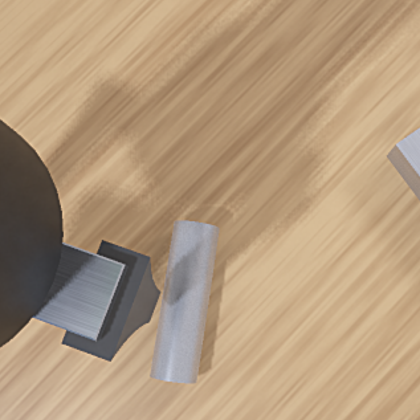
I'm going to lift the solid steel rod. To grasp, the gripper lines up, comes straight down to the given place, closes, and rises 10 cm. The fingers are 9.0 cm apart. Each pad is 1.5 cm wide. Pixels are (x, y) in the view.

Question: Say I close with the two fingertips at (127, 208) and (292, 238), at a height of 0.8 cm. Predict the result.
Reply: It's held firmly, and lifts cleanly.
